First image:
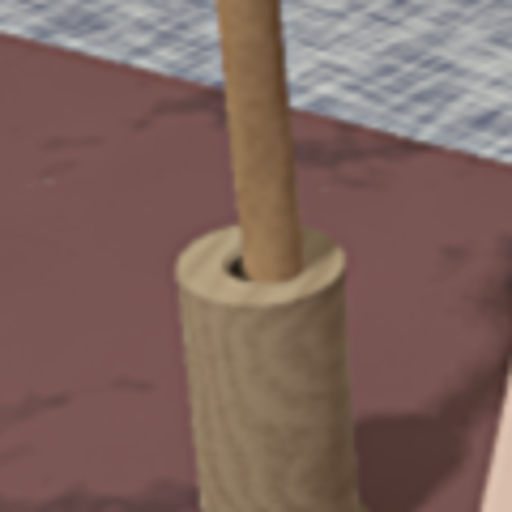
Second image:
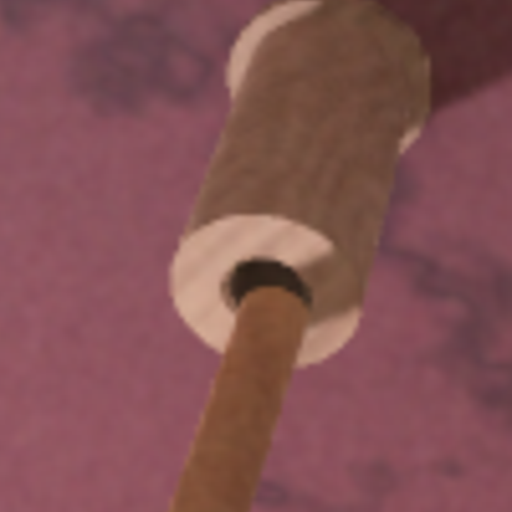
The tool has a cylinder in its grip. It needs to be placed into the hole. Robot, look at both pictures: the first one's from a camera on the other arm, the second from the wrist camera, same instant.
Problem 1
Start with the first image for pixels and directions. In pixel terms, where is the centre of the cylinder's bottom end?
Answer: (274, 268)

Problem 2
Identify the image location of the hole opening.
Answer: (261, 262)

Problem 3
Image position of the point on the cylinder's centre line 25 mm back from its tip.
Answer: (253, 55)

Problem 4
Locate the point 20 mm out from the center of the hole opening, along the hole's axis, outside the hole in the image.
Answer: (247, 93)

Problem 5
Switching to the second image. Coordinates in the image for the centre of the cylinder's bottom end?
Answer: (274, 313)

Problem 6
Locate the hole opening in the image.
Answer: (265, 293)

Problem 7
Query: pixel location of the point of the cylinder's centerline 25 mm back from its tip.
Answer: (213, 498)

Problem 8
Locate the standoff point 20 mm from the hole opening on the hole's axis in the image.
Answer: (221, 436)

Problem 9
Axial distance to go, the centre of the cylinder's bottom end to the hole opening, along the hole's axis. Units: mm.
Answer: 0.2 mm

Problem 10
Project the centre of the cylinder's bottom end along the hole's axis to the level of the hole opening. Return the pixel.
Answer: (275, 312)

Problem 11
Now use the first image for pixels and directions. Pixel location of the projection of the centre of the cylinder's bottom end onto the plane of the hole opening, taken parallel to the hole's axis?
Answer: (274, 269)

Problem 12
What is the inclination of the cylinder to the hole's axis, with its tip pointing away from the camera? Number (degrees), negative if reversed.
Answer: 1

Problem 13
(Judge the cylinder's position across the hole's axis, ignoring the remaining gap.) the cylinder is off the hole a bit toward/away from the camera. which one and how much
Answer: toward, 1.8 mm

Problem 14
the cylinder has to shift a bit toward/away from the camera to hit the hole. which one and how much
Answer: away, 1.8 mm

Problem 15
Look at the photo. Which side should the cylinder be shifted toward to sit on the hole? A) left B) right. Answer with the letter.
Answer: A
